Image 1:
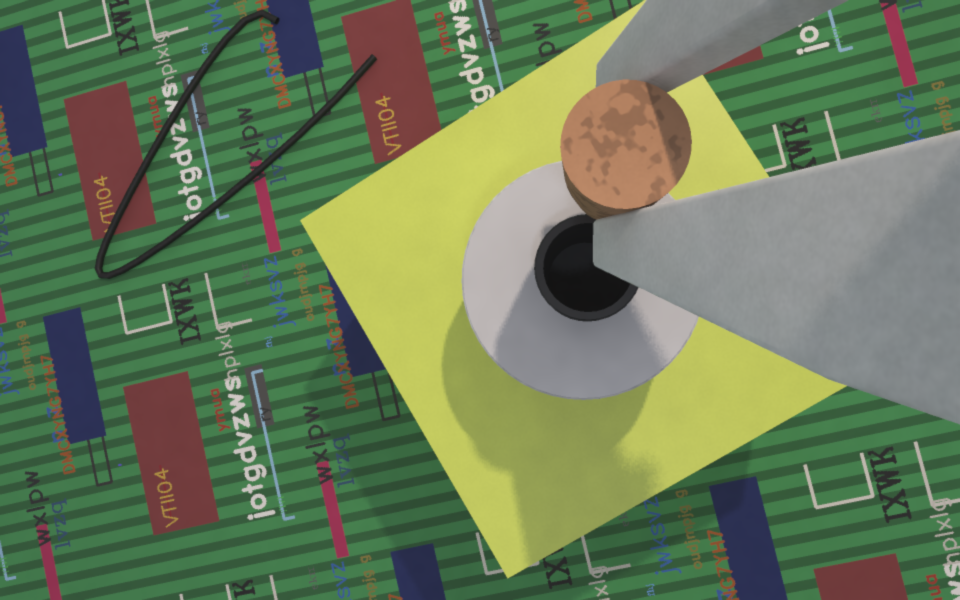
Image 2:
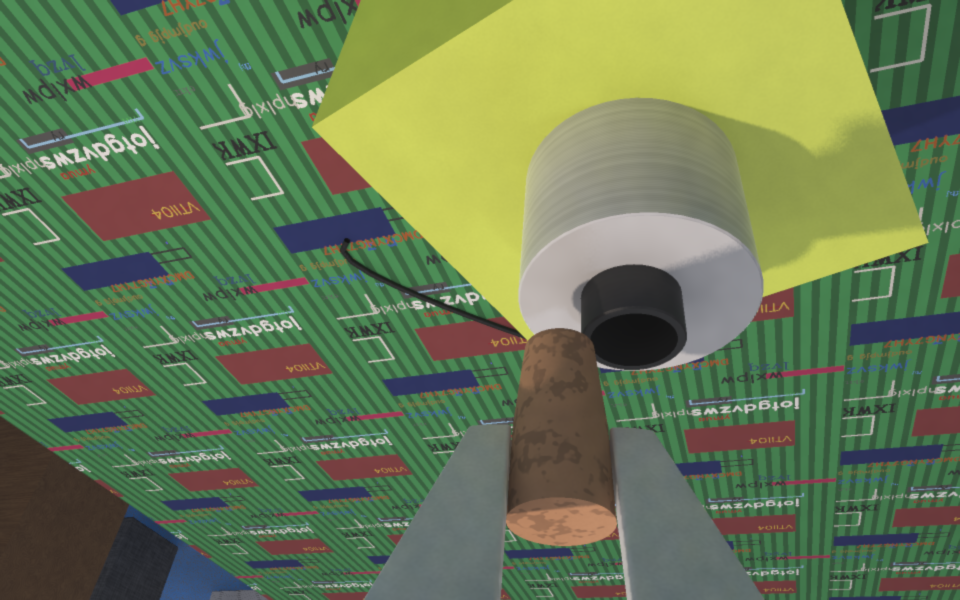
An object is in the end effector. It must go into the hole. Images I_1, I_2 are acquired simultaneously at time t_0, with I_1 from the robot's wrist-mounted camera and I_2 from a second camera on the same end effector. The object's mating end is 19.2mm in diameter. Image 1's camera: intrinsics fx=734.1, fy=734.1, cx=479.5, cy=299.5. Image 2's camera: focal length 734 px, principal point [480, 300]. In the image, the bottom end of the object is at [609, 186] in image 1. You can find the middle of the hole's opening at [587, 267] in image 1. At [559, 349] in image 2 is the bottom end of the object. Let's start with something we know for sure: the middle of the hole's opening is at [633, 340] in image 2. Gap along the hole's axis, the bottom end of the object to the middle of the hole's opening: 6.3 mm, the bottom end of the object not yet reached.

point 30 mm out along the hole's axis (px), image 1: [591, 254]

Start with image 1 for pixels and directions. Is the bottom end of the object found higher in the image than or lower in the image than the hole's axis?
higher

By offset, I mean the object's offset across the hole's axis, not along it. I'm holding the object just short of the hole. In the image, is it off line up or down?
up
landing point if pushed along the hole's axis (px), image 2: [559, 327]
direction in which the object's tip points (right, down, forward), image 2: [0.06, -0.75, 0.66]
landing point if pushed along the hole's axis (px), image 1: [607, 191]

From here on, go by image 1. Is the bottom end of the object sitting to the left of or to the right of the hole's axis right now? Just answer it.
right

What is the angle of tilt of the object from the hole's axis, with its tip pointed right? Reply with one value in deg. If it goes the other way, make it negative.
-0.8
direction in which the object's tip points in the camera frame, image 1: [0.11, 0.01, 0.99]

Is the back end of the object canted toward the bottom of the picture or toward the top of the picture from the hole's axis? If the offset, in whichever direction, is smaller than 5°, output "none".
none

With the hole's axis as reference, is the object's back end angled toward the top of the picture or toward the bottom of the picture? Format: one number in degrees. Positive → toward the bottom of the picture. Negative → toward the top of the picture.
1.3
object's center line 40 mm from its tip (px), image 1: [625, 144]
